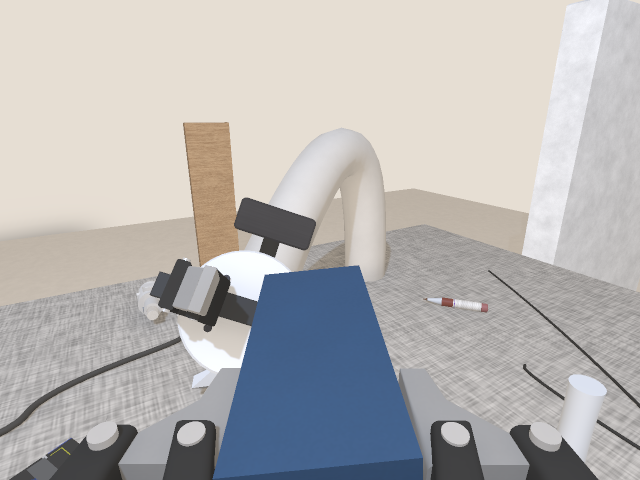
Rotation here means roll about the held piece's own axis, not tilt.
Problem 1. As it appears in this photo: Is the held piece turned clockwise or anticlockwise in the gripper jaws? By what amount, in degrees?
Anticlockwise, 5°

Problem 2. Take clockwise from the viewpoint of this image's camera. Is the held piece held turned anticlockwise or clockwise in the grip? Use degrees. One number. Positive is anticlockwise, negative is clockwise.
5

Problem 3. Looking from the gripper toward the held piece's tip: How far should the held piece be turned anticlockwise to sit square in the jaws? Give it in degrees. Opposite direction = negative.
-5

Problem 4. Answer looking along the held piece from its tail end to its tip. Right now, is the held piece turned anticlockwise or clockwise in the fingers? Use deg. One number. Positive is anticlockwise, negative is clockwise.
5
